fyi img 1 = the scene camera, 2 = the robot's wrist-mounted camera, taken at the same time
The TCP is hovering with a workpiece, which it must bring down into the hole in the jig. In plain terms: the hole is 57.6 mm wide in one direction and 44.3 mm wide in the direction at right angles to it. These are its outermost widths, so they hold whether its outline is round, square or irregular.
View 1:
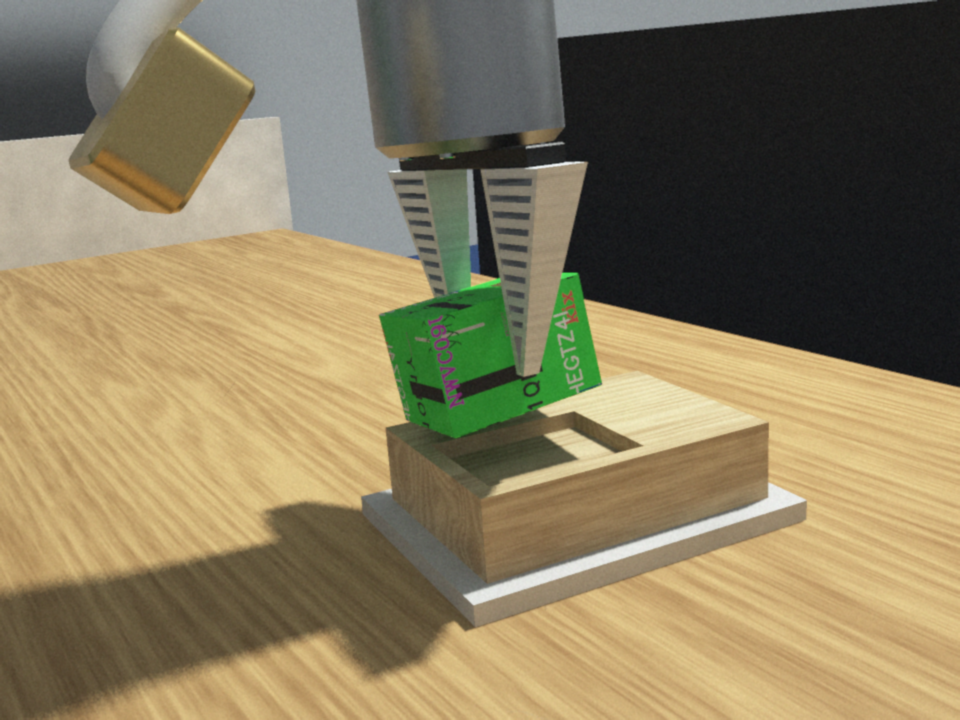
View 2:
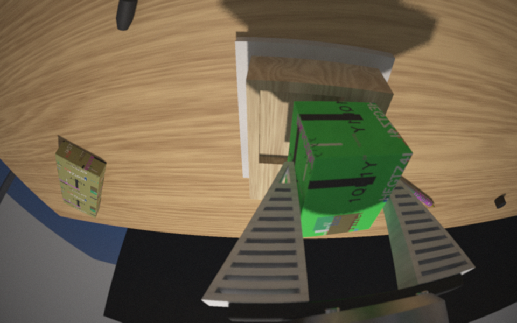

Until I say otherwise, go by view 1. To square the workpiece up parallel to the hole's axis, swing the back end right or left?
Right
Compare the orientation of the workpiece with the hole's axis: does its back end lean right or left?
Left
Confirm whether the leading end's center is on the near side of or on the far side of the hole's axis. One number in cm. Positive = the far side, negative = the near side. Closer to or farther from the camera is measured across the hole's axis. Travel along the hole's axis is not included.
1.3
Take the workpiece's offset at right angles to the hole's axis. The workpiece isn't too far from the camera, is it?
Yes, it is.
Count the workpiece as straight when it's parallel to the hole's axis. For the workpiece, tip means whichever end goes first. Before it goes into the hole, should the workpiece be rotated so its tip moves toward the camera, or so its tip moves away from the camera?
It should be rotated so its tip moves away from the camera.
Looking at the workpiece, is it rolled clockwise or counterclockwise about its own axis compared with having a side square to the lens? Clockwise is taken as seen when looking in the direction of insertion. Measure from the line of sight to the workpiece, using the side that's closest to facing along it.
Counterclockwise
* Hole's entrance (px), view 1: (535, 445)
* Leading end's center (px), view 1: (502, 403)
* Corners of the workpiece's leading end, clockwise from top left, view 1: (407, 420), (541, 374), (600, 385), (455, 438)
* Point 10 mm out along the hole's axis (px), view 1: (533, 417)
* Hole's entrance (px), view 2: (296, 134)
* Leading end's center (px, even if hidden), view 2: (326, 145)
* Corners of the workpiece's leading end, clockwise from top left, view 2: (294, 101), (373, 103), (348, 177), (285, 181)
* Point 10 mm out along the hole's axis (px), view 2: (297, 146)
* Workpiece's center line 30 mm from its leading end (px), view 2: (343, 186)
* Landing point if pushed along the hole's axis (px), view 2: (324, 131)
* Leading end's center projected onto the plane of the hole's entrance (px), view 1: (504, 434)
